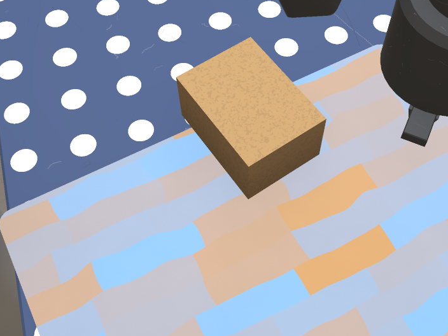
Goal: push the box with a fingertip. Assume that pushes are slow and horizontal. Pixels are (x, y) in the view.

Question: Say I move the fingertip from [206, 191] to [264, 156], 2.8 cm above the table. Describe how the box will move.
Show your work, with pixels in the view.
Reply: In the view, it goes mostly right.
The center of mass is at [249, 116]. Projected to the push's height, it's at [249, 108].
The push's line passes below the center of mass.
Pushing right, below the center of mass, turns it counterclockwise.
Answer: It slides, and turns counterclockwise by about 25° (seen from above).
